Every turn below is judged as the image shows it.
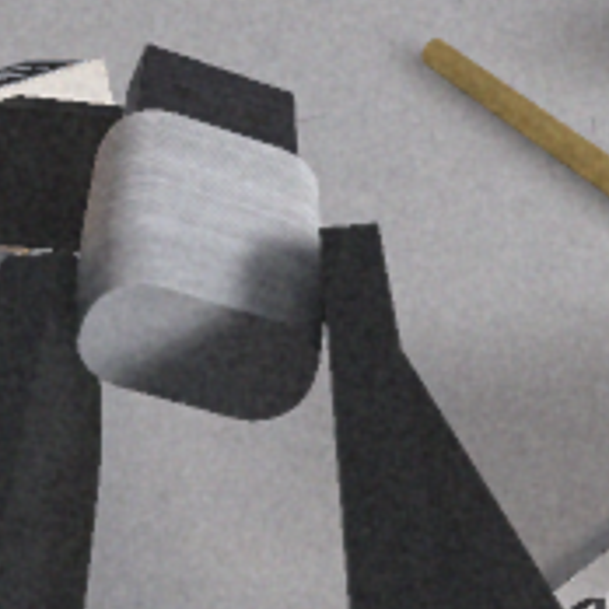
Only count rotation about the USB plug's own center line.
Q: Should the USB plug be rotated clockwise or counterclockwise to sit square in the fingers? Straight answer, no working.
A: counterclockwise
